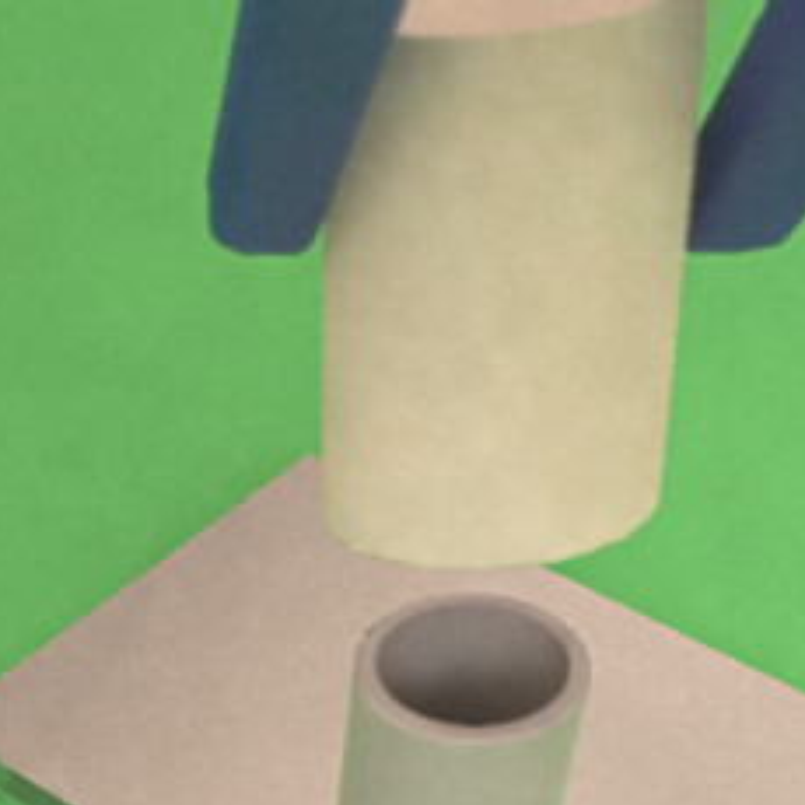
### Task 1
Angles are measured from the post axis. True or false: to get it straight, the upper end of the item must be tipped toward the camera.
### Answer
True
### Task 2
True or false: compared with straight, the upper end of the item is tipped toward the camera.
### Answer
False
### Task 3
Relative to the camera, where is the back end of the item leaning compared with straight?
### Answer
Away from the camera
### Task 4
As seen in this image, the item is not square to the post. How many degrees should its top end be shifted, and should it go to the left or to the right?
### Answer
6 degrees, to the right
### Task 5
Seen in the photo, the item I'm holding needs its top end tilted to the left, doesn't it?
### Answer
No
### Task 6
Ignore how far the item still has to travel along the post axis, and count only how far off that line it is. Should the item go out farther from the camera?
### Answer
No
